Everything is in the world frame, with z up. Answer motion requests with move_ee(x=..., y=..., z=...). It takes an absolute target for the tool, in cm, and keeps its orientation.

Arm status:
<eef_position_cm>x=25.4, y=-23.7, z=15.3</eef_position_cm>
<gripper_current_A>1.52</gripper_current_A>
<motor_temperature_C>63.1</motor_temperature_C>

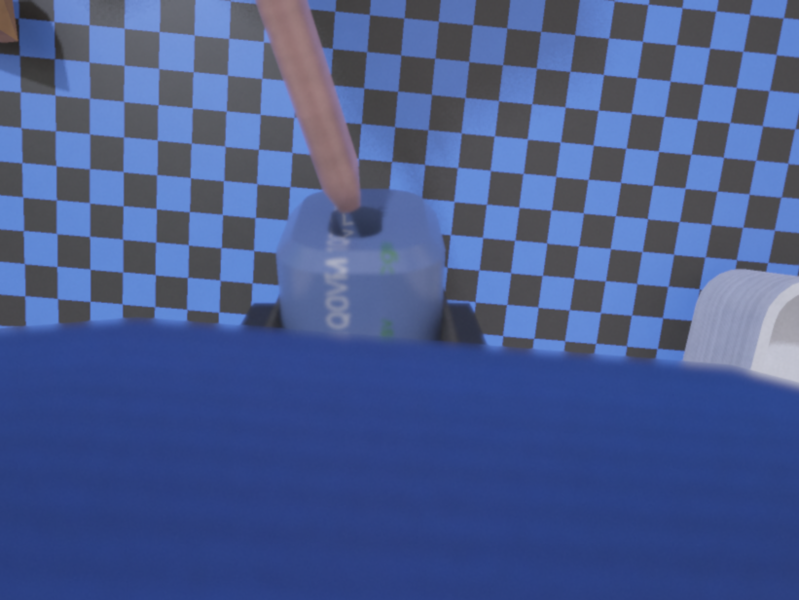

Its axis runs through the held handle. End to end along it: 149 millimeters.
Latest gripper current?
1.52 A
